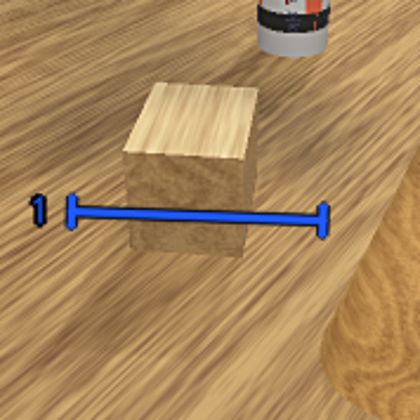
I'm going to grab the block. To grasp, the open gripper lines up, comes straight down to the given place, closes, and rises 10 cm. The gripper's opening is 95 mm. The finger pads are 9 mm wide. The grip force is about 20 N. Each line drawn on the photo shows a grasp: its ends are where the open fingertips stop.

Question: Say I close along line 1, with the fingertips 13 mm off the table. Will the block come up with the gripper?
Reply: Yes
